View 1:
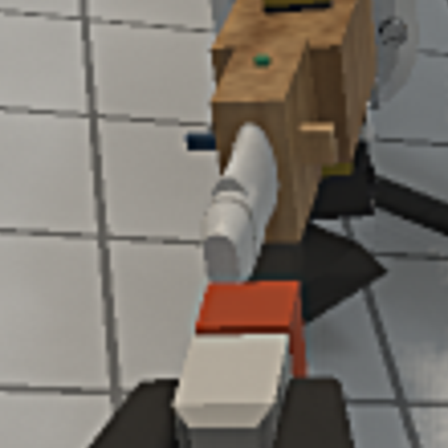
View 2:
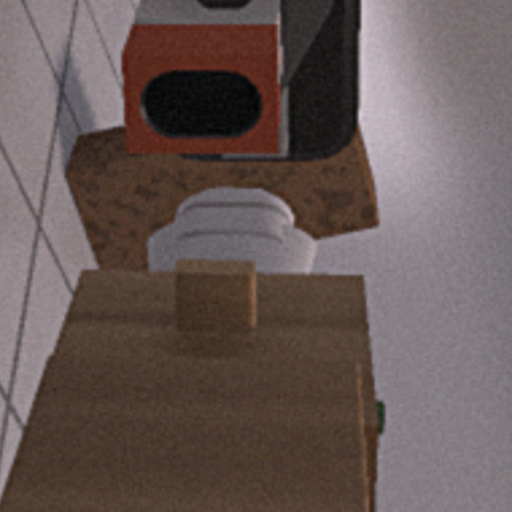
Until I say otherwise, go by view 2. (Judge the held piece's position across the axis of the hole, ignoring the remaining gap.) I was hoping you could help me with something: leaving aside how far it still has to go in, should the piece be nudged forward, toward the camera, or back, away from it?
forward
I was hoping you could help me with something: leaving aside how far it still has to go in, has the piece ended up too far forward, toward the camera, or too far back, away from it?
back
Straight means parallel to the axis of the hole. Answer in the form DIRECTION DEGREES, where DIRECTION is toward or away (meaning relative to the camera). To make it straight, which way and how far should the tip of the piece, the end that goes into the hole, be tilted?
toward 3
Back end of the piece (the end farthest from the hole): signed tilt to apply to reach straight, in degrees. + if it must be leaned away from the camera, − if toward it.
3°
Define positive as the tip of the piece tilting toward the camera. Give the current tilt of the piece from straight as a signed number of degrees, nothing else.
-3
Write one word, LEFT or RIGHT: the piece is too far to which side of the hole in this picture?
RIGHT
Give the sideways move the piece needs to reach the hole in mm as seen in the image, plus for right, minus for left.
-4 mm
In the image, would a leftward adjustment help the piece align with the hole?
Yes
